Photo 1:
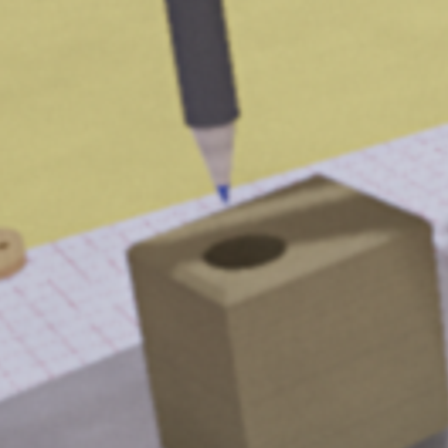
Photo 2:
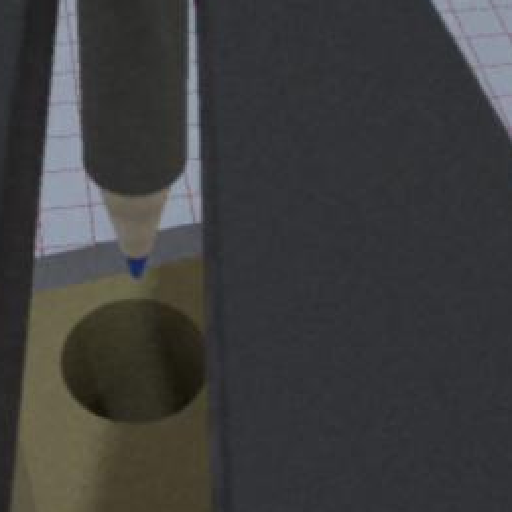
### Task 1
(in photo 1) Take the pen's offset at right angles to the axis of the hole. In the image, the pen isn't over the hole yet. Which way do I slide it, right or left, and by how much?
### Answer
Right, 2.0 mm
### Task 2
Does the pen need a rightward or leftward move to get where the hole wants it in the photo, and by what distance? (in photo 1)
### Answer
Rightward, 2.0 mm
